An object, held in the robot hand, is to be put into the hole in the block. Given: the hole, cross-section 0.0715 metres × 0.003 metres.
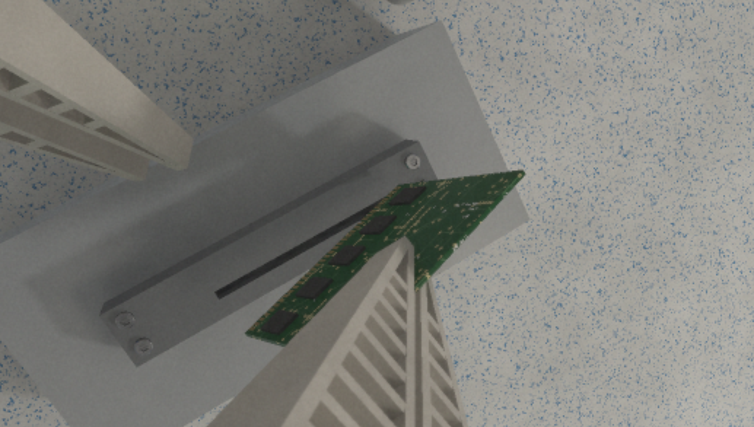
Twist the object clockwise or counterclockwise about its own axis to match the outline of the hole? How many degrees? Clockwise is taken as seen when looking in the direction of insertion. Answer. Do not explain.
clockwise, 10 degrees
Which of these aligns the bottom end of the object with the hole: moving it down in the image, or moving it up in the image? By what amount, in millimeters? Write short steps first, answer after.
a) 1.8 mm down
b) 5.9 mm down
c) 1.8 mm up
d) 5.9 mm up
Leading end at [327, 255], hole at [313, 241]
Gap along the axis ≈ 17.4 mm
Pushed straight in, it lands at [317, 246]
Its miss has a component of 5.2 px down in the image
Scale that way ≈ 2.93 px/mm
Offset = 5.2 / 2.93 = 1.8 mm
Final answer: c
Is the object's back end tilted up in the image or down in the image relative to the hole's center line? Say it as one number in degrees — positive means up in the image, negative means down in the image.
8
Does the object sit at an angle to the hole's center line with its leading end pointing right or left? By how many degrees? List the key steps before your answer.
Leading end at [327, 255]
50 mm back along its center line: [412, 258]
If it were straight, that would be at [364, 292]
The difference has a component of 51.7 px right
At about 3.79 px/mm, that's 51.7 / 3.79 = 13.6 mm
Its back end leans asin(13.6 / 50) = 16° that way, so its leading end points left
Final answer: left, 16 degrees
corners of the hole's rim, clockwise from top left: [214, 291], [402, 186], [406, 194], [219, 299]
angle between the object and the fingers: 43 degrees
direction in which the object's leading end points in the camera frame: [-0.60, -0.03, 0.80]
